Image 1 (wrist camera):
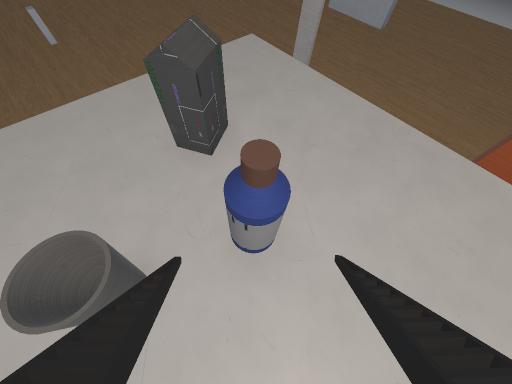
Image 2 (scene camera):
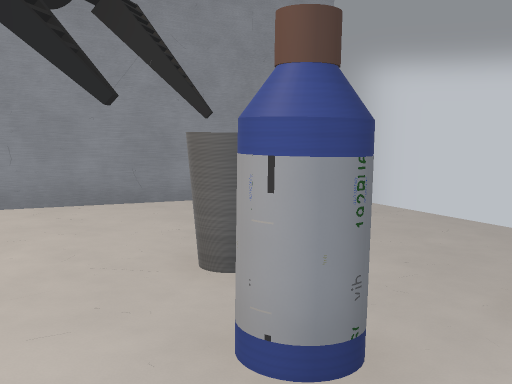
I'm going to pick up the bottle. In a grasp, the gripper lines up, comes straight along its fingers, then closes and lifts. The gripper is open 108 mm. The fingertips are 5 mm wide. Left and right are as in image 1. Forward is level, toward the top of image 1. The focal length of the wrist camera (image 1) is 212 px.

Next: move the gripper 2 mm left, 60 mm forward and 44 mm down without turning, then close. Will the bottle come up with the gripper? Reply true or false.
true

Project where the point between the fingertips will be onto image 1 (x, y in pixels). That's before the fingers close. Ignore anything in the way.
[254, 209]

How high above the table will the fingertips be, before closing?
64 mm

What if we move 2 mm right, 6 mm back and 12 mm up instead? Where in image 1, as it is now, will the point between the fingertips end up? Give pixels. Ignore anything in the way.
[263, 264]

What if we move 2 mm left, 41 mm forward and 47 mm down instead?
[253, 227]

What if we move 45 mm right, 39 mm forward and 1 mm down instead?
[314, 210]

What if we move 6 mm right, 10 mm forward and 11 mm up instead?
[269, 240]

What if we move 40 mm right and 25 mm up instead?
[327, 250]

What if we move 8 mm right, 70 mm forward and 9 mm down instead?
[266, 183]

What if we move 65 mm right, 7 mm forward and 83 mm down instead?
[315, 271]

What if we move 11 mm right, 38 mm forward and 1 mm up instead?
[273, 209]
